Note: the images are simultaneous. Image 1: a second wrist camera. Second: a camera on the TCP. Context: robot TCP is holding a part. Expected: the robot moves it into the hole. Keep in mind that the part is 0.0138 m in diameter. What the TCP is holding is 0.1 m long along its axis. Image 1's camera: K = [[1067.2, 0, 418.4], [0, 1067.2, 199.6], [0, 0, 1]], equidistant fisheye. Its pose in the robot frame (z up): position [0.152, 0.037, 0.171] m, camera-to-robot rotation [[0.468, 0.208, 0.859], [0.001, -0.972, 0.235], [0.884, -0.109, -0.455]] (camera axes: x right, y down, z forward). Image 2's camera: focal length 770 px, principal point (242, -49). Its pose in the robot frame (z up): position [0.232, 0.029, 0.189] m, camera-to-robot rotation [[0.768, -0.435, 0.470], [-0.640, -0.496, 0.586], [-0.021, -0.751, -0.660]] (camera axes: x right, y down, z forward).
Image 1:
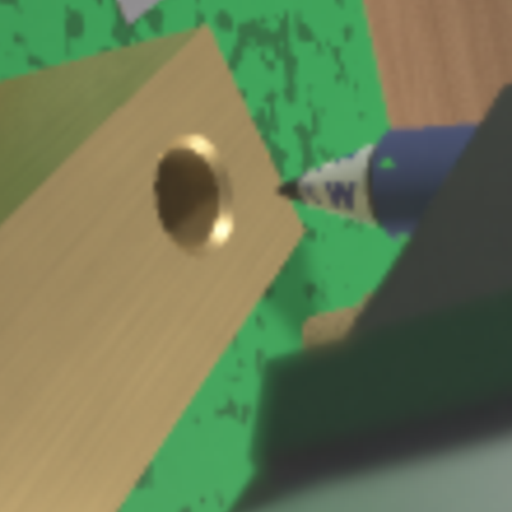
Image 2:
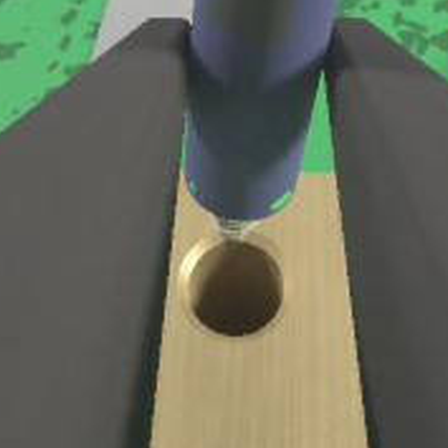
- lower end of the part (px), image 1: (279, 190)
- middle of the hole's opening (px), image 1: (195, 195)
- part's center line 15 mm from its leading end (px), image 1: (382, 185)
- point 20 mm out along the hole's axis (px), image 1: (313, 179)
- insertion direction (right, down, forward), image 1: [-0.88, 0.11, 0.46]
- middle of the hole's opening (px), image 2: (235, 282)
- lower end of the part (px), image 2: (230, 242)
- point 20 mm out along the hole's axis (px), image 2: (231, 212)
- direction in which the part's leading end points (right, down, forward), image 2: [-0.08, 0.76, 0.64]
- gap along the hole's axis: 15.5 mm
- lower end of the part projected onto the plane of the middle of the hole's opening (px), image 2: (234, 295)
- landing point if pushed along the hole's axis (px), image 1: (188, 203)
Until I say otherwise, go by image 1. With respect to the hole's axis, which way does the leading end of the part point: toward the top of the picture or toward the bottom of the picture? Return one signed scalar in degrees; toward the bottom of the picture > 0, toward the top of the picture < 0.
-4
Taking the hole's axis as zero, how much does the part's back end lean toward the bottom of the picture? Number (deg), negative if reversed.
4
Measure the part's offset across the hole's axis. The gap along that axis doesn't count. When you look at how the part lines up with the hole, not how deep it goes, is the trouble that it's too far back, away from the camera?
No
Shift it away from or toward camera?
Away
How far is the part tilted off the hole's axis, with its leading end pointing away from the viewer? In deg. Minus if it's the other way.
-4
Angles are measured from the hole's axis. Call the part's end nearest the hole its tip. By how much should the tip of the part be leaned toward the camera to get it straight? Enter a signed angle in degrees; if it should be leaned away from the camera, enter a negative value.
-4°
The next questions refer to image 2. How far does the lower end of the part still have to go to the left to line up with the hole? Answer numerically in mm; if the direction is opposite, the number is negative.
-0.3
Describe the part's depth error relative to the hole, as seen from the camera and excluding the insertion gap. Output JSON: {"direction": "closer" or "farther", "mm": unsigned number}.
{"direction": "closer", "mm": 1.9}
